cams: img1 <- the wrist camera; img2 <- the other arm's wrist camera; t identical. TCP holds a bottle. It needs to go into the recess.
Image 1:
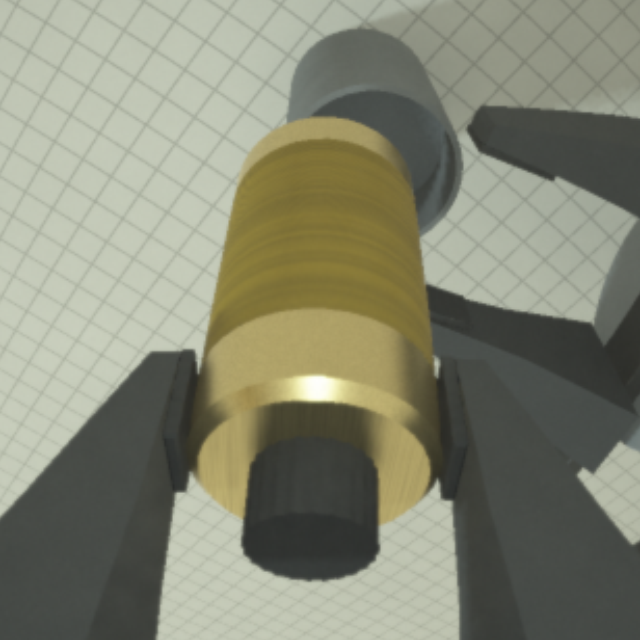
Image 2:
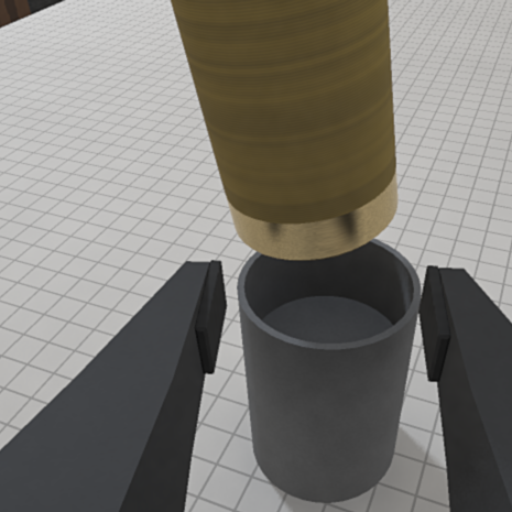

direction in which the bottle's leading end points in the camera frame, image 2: [0.16, 0.73, 0.67]
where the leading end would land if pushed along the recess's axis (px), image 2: (315, 254)
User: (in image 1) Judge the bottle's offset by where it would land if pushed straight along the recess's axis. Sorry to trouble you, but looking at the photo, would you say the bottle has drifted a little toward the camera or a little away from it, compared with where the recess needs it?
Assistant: toward
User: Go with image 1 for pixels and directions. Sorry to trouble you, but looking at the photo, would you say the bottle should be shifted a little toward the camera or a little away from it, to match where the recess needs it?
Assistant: away
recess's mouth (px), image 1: (372, 170)
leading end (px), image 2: (315, 214)
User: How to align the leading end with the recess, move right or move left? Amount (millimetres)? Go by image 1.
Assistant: right, 10.7 mm
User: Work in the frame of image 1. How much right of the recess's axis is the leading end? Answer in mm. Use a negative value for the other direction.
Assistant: -10.7
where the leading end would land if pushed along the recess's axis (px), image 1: (324, 168)
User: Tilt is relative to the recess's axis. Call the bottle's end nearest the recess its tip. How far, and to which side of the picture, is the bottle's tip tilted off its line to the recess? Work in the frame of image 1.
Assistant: 2° to the right
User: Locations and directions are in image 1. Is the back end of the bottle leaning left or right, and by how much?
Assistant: Left, 2°
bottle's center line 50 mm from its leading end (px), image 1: (318, 355)
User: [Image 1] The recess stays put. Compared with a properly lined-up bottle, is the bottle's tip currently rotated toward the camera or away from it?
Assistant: The tip is rotated 8° toward the camera.
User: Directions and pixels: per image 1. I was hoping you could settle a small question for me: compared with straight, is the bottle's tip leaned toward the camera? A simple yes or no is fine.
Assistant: Yes
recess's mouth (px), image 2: (328, 282)
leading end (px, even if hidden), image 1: (325, 189)
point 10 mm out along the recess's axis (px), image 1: (375, 188)
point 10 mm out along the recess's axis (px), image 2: (329, 247)
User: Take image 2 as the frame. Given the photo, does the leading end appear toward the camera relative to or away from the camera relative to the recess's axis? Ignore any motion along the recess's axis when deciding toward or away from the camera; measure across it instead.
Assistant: away
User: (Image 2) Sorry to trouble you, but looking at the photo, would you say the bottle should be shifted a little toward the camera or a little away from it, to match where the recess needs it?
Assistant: toward
